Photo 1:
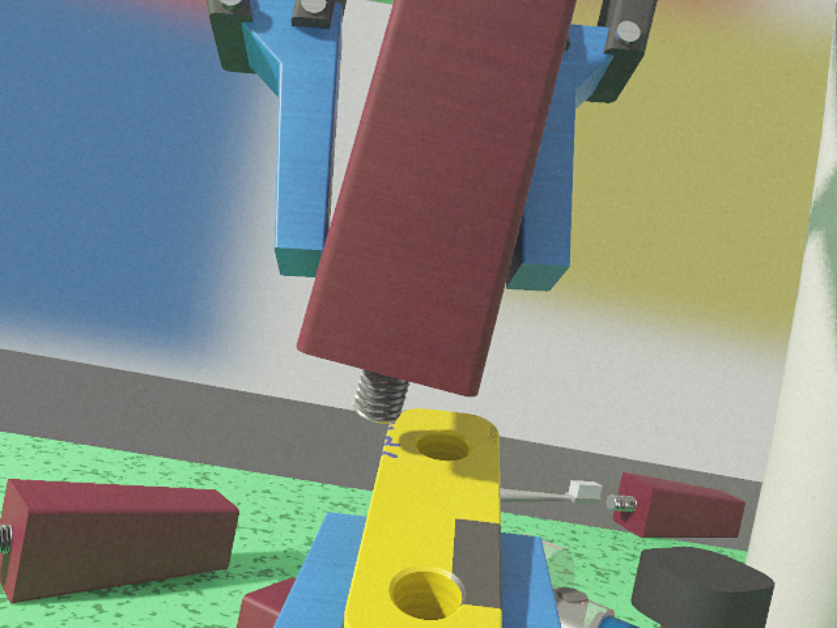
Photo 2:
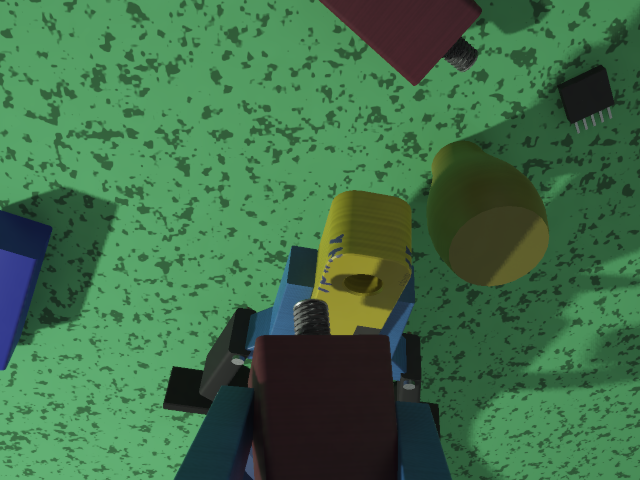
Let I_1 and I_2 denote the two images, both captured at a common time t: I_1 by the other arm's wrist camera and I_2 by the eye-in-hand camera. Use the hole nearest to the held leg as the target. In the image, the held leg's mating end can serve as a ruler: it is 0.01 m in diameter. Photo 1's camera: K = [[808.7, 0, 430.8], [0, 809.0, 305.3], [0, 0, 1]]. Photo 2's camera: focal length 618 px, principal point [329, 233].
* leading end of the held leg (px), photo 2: [310, 306]
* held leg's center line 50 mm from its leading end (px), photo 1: [440, 171]
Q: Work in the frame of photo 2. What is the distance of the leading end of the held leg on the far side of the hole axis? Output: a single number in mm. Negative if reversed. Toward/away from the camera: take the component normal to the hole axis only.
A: +0.8
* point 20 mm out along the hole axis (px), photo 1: [452, 356]
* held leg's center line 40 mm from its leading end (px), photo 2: [321, 453]
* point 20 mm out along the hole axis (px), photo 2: [359, 350]
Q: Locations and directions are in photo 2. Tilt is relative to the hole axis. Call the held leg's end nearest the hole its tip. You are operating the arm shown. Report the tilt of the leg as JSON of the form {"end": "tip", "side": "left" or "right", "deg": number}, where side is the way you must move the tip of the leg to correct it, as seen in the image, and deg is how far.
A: {"end": "tip", "side": "right", "deg": 9}
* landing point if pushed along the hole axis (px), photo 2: [313, 282]
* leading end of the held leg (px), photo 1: [376, 411]
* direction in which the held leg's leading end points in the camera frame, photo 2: [-0.09, -0.82, 0.56]
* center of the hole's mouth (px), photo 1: [443, 444]
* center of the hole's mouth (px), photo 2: [363, 285]
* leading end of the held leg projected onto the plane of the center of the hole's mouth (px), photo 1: [374, 444]
